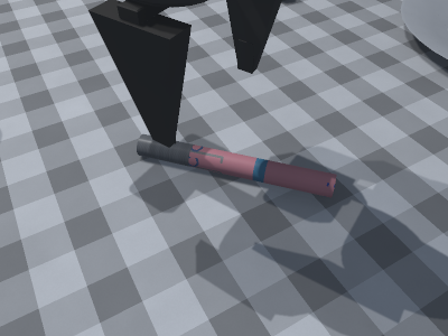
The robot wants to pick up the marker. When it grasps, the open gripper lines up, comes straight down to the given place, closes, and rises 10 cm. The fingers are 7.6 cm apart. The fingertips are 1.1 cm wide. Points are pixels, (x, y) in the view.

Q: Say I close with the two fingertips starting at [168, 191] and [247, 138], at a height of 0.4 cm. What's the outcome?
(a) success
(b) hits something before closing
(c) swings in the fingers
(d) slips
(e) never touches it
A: a
